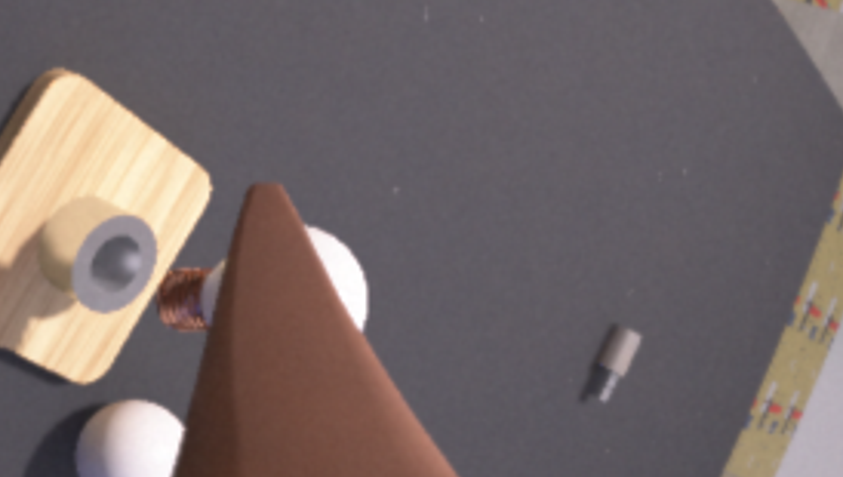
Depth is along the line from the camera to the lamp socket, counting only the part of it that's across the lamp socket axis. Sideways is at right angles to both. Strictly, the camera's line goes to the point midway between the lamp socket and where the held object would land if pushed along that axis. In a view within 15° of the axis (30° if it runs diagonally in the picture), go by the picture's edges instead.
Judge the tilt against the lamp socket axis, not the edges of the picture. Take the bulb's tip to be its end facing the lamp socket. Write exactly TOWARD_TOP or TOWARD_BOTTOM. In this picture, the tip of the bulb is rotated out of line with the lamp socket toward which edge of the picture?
TOWARD_BOTTOM
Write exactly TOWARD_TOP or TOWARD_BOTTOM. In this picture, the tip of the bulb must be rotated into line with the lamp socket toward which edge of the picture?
TOWARD_TOP
